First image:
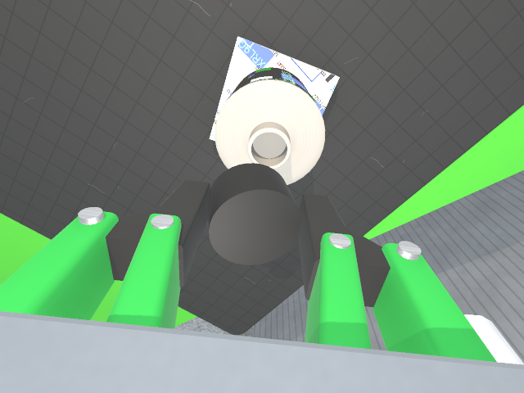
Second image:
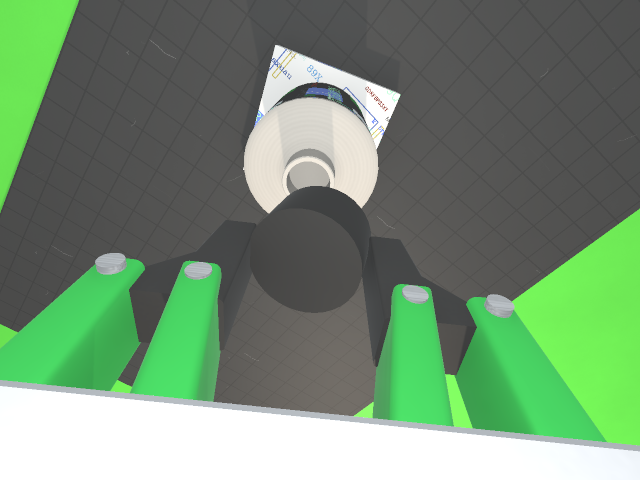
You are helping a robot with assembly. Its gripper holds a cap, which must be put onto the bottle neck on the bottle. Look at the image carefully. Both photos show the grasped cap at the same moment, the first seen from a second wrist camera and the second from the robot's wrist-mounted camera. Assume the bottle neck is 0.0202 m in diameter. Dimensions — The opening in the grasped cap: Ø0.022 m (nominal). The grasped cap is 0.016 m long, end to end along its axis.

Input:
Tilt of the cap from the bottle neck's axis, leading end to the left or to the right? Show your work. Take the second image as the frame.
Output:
Leading end at (320, 234)
10 mm back along its center line: (310, 251)
If it were straight, that would be at (319, 253)
The difference has a component of 9.1 px to the left
At about 4.19 px/mm, that's 9.1 / 4.19 = 2.2 mm
Its tail end leans asin(2.2 / 10) = 13° that way, so its leading end points to the right
So: Right
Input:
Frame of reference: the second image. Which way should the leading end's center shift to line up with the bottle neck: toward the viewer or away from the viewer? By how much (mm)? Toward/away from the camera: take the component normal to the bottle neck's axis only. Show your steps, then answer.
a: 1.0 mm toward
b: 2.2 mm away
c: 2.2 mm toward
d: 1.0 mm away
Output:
The second image: leading end at (320, 234), bottle neck at (308, 182)
The first image: leading end at (248, 199), bottle neck at (269, 149)
Let g be the gap along the axis, d the offset away from the second image's camera, and s the offset to the right in the second image
s ≈ 5.9 mm
In the second image it looks 12.4 mm out along the axis: 0.34 g + 0.94 d - 0.06 s = 12.4
In the first image it looks 16.3 mm out along the axis: 0.34 g - 0.94 d - 0.1 s = 16.3
Solving: g = 43.6 mm, d = -2.2 mm
So: b
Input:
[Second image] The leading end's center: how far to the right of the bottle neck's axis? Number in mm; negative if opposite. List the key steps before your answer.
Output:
Leading end at (320, 234), bottle neck at (308, 182)
Gap along the axis ≈ 43.4 mm
Pushed straight on, it lands at (324, 179)
Its miss has a component of 15.8 px to the right
Scale that way ≈ 2.68 px/mm
Offset = 15.8 / 2.68 = 5.9 mm
So: 5.9
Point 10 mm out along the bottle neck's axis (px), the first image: (268, 157)
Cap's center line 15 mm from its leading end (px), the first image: (256, 227)
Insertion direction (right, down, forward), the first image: [0.04, -0.48, 0.88]
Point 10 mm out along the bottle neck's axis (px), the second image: (306, 192)
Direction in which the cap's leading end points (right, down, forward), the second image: [0.25, -0.42, 0.87]
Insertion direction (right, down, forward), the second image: [0.04, -0.48, 0.88]
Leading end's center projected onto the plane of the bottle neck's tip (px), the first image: (255, 152)
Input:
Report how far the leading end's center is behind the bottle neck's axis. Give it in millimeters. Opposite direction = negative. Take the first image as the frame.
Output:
2.1
